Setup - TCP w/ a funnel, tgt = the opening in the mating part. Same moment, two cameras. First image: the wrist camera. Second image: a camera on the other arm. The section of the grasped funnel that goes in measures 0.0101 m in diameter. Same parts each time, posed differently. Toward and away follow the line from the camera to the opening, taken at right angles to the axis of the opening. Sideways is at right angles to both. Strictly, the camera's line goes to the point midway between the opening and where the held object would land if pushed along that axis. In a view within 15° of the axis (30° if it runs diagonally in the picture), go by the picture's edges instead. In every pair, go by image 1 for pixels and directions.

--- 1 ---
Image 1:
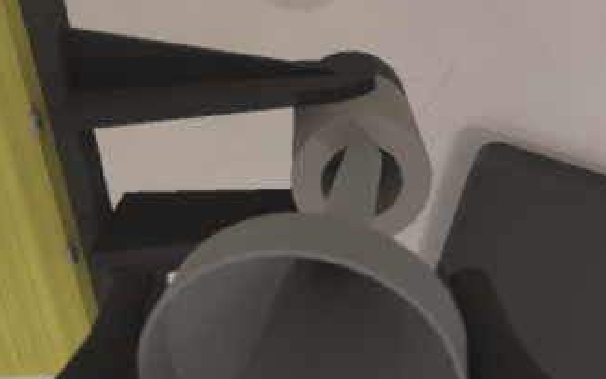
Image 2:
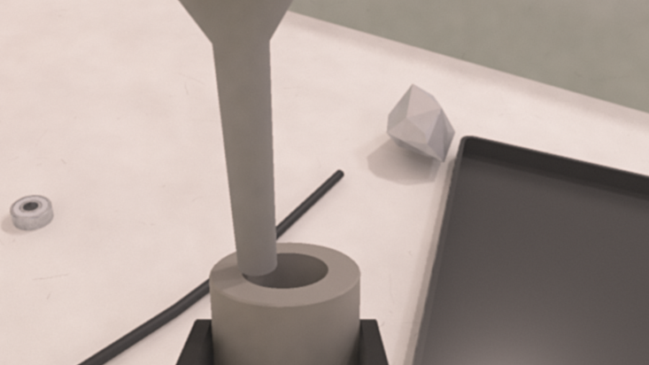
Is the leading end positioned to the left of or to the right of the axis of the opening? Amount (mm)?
1 mm right
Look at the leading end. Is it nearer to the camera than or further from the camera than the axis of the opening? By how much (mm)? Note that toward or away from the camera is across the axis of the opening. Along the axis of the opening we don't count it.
6 mm nearer
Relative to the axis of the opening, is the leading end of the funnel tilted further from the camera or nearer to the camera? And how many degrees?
2° further
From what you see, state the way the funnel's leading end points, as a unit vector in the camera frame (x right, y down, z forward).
[0.17, -0.46, 0.87]

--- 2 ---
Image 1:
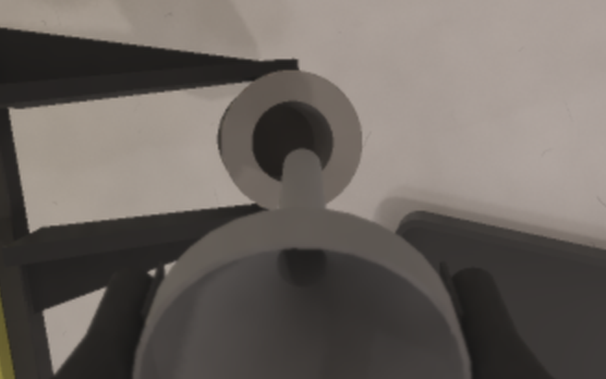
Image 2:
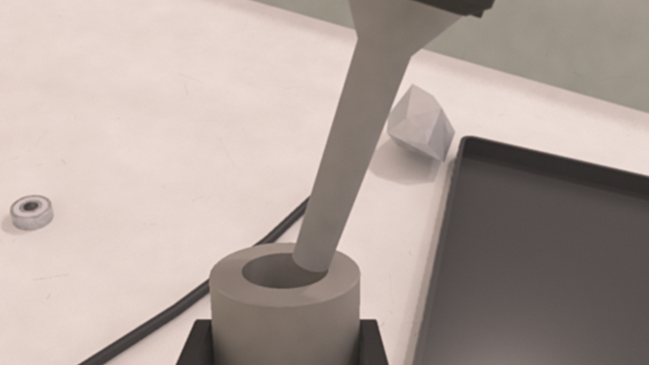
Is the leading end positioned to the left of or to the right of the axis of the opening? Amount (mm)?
2 mm right
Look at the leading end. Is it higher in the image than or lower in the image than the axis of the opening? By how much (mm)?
5 mm lower
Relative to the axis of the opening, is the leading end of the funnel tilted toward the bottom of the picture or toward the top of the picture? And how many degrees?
18° up
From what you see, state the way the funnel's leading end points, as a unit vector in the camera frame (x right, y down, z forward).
[0.00, -0.43, 0.90]

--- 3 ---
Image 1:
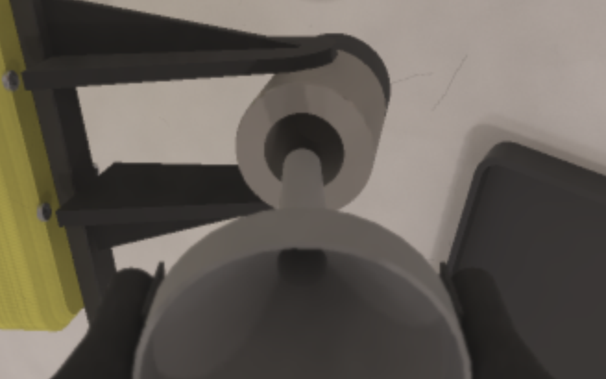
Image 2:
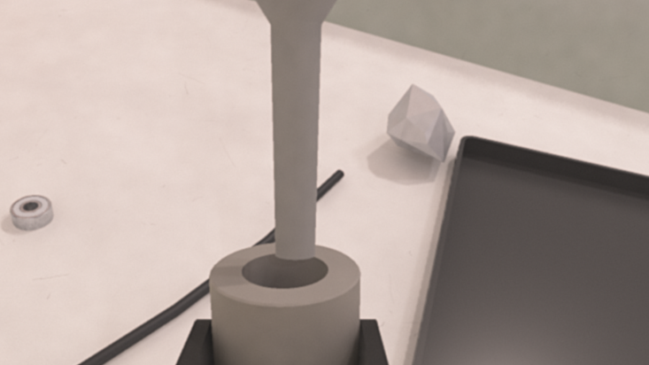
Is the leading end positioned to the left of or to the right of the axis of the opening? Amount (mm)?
1 mm right
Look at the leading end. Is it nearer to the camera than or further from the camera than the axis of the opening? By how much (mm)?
2 mm further
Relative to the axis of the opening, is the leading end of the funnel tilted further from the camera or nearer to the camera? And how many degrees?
4° further
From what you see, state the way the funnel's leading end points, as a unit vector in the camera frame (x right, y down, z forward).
[0.00, -0.43, 0.90]

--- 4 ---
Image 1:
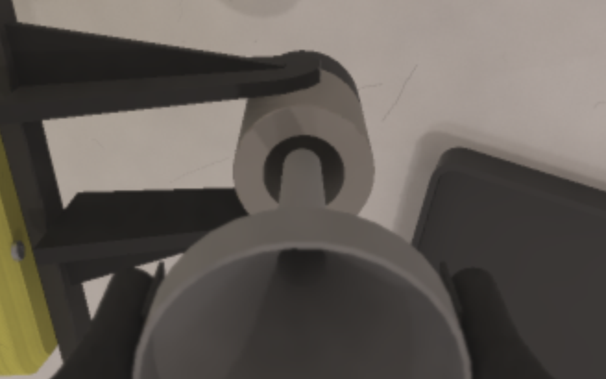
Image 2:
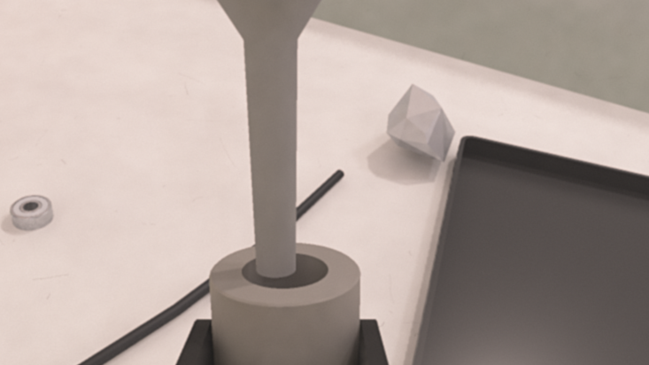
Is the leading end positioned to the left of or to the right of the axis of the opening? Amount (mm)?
0 mm
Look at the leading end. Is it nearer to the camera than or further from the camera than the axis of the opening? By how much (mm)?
2 mm nearer
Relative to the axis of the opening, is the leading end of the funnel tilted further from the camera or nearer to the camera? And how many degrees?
0°
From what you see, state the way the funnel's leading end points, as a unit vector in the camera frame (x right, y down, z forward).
[0.00, -0.43, 0.90]

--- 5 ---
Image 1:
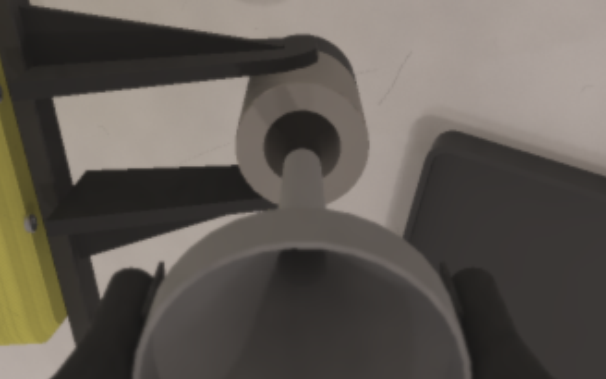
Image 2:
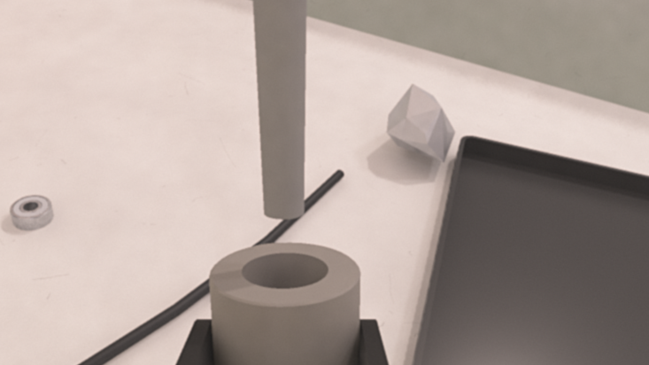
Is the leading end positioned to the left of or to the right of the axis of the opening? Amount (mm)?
0 mm
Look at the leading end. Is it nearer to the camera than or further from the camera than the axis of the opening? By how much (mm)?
0 mm
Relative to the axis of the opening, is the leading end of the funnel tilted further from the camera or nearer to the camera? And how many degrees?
0°
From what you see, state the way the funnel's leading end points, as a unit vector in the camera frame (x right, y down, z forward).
[0.00, -0.43, 0.90]

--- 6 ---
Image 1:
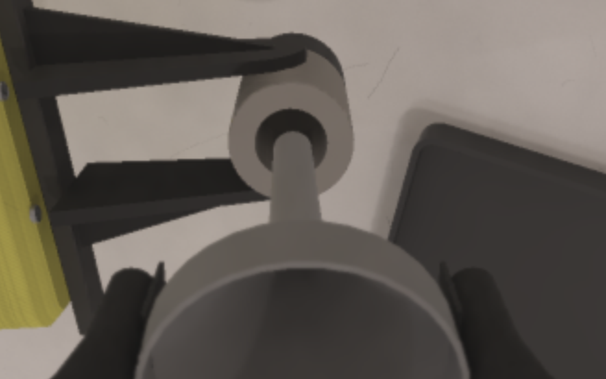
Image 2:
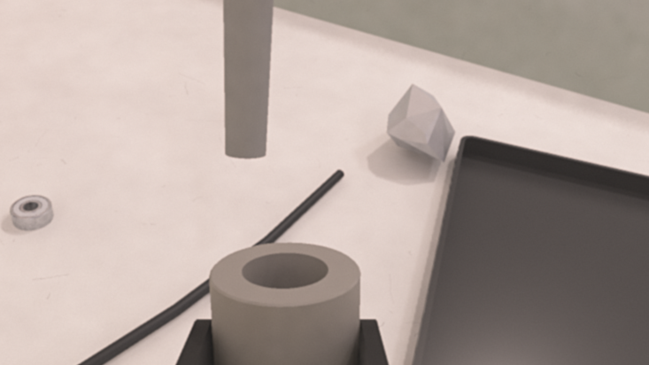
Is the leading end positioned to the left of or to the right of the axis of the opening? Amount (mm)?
0 mm
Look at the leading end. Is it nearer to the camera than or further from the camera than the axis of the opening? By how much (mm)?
8 mm nearer
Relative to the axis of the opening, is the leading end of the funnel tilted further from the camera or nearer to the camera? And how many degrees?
3° nearer
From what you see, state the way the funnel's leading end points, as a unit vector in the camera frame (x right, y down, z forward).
[-0.03, -0.50, 0.87]
